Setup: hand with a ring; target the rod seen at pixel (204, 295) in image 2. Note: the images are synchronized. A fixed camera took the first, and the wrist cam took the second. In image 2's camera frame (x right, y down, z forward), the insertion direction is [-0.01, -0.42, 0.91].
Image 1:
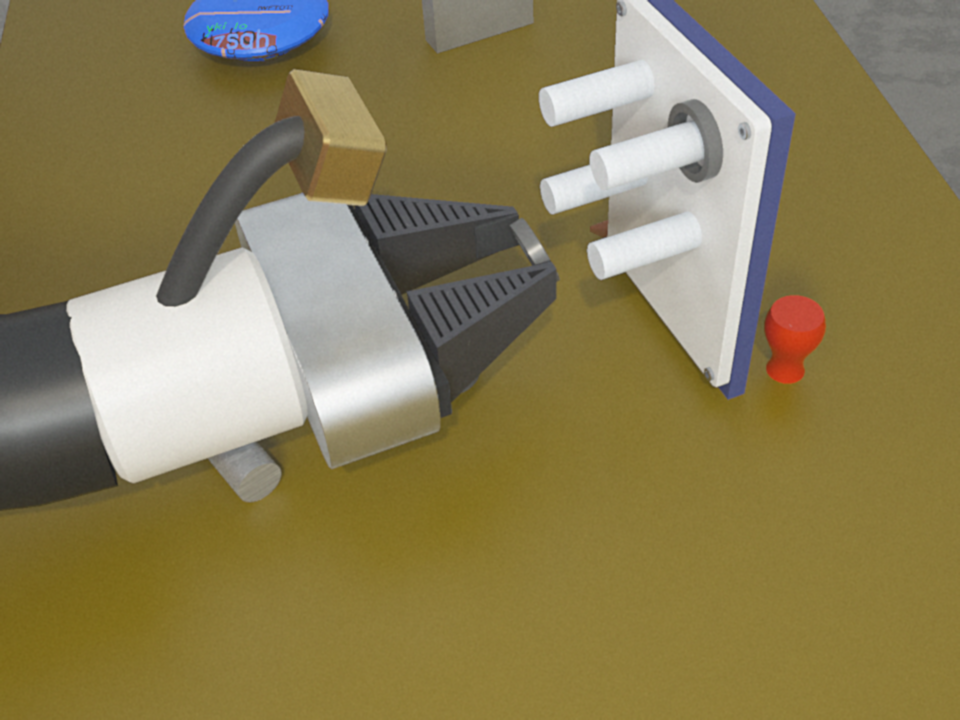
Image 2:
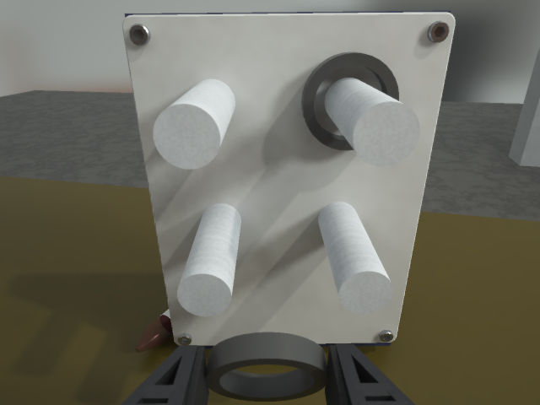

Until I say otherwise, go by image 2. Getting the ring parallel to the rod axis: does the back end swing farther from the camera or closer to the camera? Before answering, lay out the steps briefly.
If it were straight, the ring would be seen about 49° from end-on
It's seen about 69° from end-on
Its back end leans 69 - 49 = 20° farther from the camera, so its leading end points closer to the camera
Answer: Closer
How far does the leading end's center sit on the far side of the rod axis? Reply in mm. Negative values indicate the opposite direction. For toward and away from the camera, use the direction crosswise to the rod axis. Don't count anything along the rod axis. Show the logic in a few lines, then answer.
Image 2: leading end at (266, 357), rod at (204, 295)
Image 1: leading end at (541, 248), rod at (548, 196)
Let g be the gap along the axis, d the offset away from image 2's camera, and s the offset to the right in image 2
s ≈ 18.5 mm
In image 2 it looks 12.2 mm out along the axis: 0.66 g + 0.75 d - 0.1 s = 12.2
In image 1 it looks 9.0 mm out along the axis: 0.95 g + 0.25 d - 0.21 s = 9.0
Solving: g = 11.2 mm, d = 8.8 mm
Answer: 8.8
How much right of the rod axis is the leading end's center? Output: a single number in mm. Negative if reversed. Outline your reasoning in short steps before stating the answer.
Leading end at (266, 357), rod at (204, 295)
Gap along the axis ≈ 11.4 mm
Pushed straight on, it lands at (266, 325)
Its miss has a component of 65.1 px right
Scale that way ≈ 3.52 px/mm
Offset = 65.1 / 3.52 = 18.5 mm
Answer: 18.5
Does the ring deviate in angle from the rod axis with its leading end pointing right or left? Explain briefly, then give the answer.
Leading end at (266, 357)
10 mm back along its center line: (267, 399)
If it were straight, that would be at (266, 392)
The difference has a component of 1.7 px right
At about 4.15 px/mm, that's 1.7 / 4.15 = 0.4 mm
Its back end leans asin(0.4 / 10) = 2° that way, so its leading end points left
Answer: Left
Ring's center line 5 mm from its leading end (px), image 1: (530, 255)
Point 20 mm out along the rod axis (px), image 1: (504, 210)
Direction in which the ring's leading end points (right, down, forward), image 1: [0.85, -0.52, -0.04]
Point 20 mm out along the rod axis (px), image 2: (190, 354)
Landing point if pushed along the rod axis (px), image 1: (565, 240)
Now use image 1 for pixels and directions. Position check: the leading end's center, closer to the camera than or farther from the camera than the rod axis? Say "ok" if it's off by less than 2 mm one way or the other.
Closer
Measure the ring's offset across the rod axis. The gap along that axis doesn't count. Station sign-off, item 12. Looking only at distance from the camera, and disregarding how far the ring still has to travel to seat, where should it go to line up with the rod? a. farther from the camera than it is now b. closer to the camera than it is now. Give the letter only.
a
